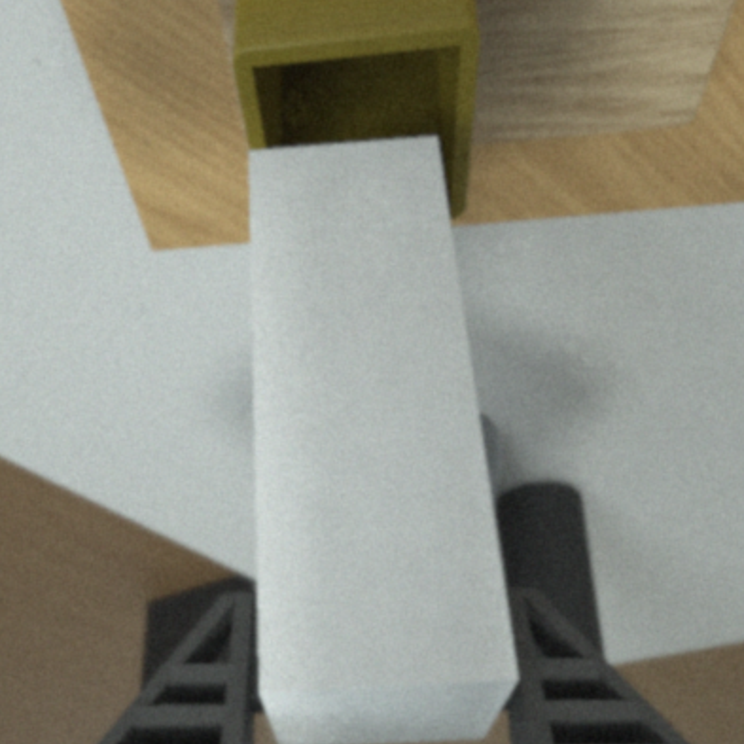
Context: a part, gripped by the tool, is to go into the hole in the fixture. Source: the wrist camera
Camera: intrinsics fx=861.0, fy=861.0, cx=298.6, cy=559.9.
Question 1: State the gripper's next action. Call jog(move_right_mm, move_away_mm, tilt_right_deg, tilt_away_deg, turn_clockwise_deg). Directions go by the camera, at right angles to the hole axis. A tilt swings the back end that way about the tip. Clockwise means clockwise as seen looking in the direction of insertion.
jog(3.0, -4.0, -2, 0, -3)
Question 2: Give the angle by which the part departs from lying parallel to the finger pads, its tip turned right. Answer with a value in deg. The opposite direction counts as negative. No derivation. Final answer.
-2
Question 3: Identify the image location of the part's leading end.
x=343, y=216
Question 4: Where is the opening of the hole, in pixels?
x=359, y=144
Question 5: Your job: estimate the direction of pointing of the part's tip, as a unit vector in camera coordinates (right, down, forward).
[-0.04, -0.91, 0.42]
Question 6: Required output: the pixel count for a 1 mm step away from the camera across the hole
5.1
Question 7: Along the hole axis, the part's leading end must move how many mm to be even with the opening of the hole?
12 mm
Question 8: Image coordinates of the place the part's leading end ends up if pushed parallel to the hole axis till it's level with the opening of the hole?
x=342, y=165
